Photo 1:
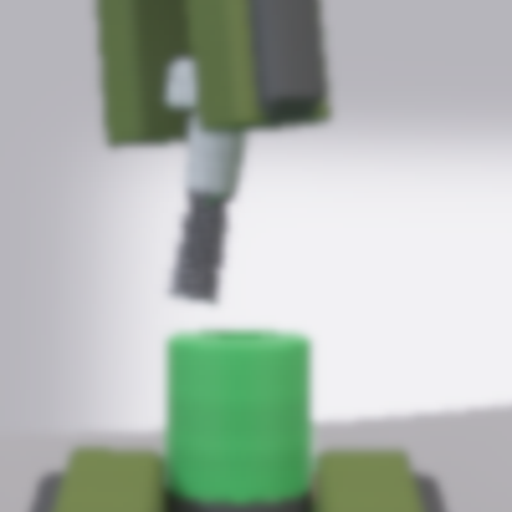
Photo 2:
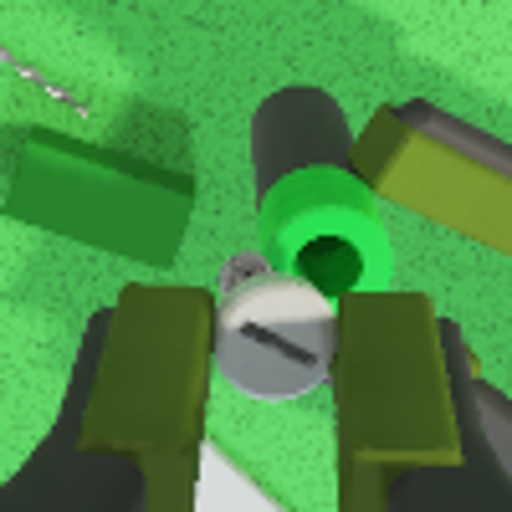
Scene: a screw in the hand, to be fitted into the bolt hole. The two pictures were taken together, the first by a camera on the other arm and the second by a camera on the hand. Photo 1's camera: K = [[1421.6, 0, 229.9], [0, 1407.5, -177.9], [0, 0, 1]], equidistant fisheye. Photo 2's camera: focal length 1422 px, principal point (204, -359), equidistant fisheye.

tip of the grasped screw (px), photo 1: (192, 300)
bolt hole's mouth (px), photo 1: (239, 334)
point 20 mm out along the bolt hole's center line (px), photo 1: (240, 84)
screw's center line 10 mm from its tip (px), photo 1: (211, 183)
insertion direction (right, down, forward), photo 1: [-0.01, 0.97, -0.25]
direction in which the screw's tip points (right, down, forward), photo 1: [-0.16, 0.96, -0.22]
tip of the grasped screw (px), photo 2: (246, 277)
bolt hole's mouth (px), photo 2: (327, 267)
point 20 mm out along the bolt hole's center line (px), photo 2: (347, 361)
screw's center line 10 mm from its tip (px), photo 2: (261, 308)
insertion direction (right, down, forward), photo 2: [0.01, 0.06, 1.00]
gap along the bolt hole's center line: 2 mm
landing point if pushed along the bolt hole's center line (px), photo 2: (245, 268)
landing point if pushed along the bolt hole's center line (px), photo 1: (192, 325)
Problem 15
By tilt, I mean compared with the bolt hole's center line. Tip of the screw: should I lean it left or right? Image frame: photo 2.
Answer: Right.
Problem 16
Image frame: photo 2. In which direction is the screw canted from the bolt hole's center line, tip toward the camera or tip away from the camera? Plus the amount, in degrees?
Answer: 6° away
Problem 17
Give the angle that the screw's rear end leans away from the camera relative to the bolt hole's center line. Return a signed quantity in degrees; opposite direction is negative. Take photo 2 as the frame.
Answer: -6
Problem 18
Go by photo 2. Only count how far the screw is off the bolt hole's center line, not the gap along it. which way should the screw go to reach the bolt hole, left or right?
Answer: right
